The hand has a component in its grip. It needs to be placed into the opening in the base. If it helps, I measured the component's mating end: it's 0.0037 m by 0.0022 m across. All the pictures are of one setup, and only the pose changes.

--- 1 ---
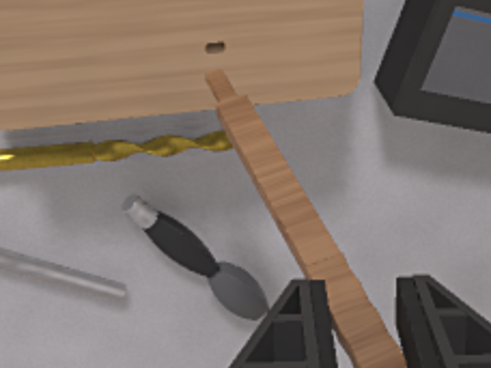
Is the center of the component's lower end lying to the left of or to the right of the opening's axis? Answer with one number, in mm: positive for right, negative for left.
-1.9
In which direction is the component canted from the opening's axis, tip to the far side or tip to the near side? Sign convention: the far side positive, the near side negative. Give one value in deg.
-14
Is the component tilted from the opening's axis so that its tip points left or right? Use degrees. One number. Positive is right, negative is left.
-9
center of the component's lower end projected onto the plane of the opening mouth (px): (209, 58)
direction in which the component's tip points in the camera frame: [-0.40, -0.57, 0.72]

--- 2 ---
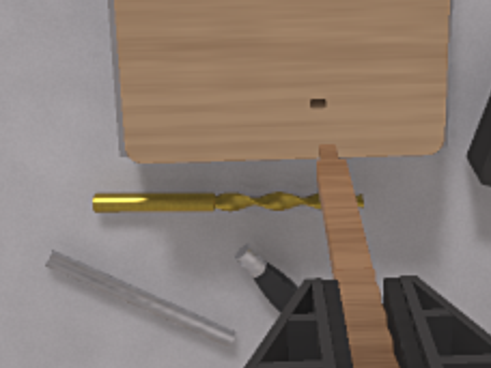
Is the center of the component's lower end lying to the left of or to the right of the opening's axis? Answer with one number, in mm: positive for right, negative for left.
0.0
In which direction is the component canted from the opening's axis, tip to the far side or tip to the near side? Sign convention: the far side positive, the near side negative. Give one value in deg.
0
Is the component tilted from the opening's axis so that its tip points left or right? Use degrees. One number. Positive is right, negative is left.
0
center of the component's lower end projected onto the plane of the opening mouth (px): (318, 103)
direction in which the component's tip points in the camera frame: [-0.03, -0.29, 0.96]

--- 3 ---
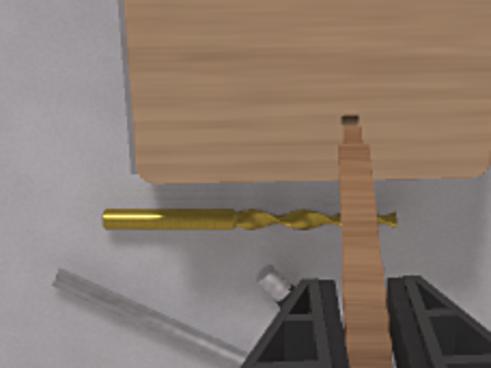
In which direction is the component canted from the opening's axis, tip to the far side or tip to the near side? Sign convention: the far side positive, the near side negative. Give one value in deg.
-2
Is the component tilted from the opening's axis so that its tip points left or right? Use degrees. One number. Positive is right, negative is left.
4
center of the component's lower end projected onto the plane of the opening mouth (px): (350, 120)
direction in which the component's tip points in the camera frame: [0.05, -0.36, 0.93]
